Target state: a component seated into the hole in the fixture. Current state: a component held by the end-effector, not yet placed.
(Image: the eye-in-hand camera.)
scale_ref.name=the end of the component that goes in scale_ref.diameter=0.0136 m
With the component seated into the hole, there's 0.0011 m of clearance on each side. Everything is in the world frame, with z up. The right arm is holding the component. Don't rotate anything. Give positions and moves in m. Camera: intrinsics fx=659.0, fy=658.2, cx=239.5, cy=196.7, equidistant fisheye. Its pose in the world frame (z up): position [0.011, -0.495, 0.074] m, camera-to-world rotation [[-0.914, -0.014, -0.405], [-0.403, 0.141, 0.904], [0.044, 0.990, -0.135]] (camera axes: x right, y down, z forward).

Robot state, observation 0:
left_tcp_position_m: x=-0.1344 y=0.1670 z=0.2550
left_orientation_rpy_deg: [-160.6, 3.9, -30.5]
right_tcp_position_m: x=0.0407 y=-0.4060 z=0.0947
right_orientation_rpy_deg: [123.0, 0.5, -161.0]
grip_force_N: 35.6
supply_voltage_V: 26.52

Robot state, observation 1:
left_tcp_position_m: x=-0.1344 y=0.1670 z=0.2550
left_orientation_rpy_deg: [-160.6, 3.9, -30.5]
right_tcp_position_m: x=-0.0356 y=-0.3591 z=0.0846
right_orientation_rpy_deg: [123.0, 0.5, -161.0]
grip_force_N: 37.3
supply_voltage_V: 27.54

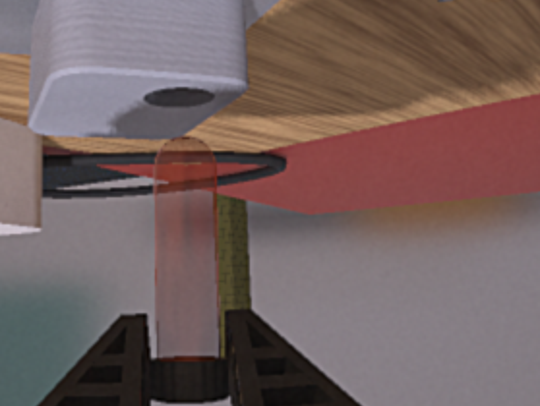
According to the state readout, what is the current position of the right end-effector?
x=-0.0356 y=-0.3591 z=0.0846
